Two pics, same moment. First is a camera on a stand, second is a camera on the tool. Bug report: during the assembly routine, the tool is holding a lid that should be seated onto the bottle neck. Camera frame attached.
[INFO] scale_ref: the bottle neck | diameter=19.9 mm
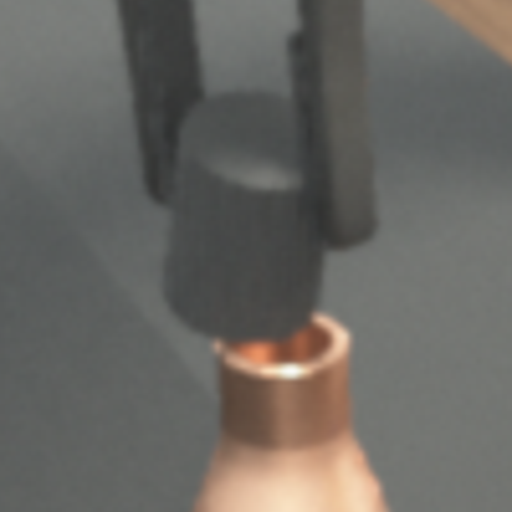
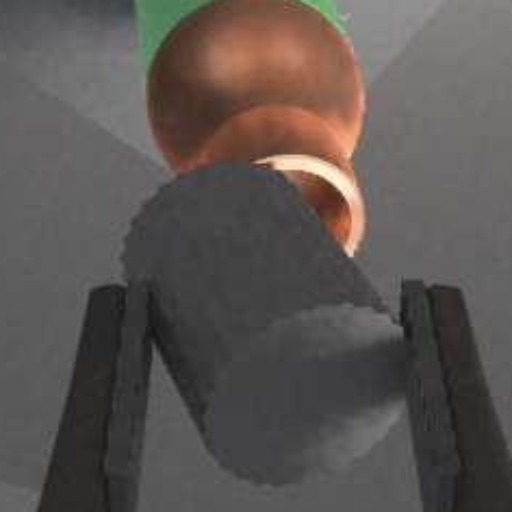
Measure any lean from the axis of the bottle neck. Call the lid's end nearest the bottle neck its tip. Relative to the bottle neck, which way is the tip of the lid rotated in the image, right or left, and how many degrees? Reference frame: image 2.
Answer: Left, 14 degrees

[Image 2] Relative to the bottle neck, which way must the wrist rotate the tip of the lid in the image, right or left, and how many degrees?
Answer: Right, 14 degrees

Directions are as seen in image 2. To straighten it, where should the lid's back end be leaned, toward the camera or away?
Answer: It should be leaned toward the camera.

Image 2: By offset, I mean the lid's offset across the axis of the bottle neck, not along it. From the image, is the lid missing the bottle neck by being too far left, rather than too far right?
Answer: Yes

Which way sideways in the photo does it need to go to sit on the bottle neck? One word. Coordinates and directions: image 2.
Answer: right

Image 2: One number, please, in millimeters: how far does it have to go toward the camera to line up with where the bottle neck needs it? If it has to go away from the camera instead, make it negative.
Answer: -2 mm

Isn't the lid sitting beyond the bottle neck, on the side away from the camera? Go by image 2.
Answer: No
